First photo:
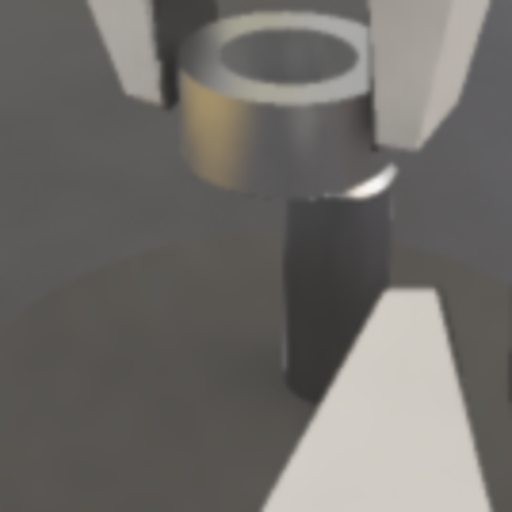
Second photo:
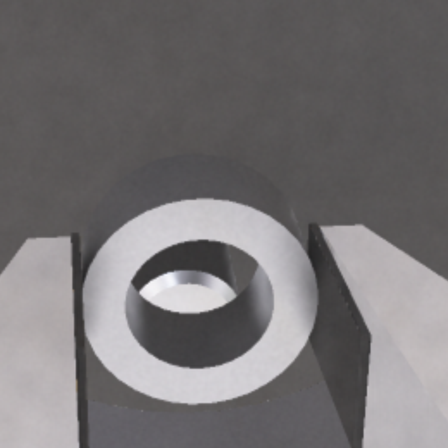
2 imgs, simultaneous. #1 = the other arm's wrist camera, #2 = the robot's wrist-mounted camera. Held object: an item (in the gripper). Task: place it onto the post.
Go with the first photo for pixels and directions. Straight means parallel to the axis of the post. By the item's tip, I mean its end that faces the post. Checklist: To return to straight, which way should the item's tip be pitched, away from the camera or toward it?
The tip should be pitched 2° away from the camera.
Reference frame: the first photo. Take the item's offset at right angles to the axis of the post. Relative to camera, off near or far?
Near
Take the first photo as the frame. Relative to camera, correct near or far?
Far
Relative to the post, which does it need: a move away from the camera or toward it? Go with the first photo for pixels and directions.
away
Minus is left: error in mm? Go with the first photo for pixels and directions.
-7.6 mm
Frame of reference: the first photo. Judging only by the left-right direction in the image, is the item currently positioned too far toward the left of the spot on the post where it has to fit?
Yes
